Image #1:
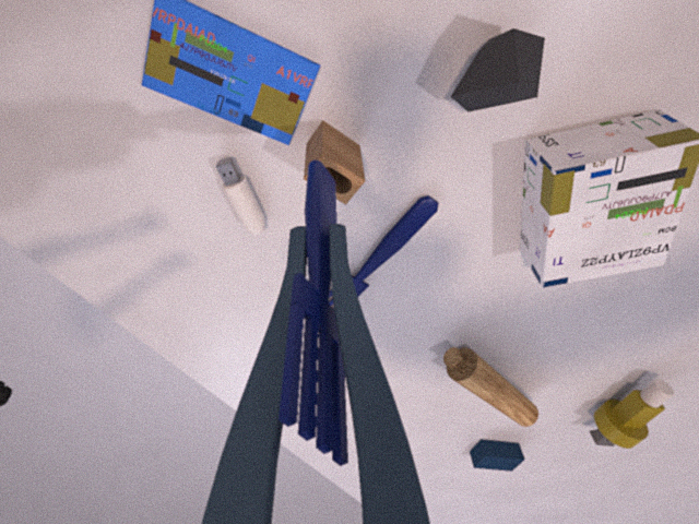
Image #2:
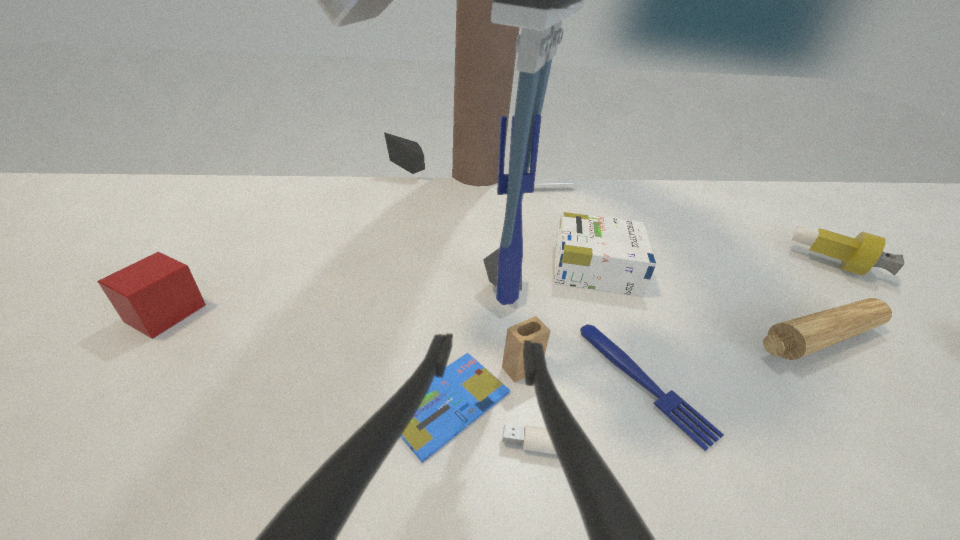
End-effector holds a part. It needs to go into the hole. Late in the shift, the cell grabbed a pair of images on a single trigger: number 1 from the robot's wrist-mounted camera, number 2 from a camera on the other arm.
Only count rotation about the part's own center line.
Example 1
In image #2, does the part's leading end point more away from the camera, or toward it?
away

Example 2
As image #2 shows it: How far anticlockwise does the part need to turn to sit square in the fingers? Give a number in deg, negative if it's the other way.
-29

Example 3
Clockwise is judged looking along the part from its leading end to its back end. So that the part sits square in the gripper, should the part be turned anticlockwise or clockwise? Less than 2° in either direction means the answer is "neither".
anticlockwise

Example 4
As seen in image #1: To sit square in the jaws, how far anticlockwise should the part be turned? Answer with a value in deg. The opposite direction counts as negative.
-29
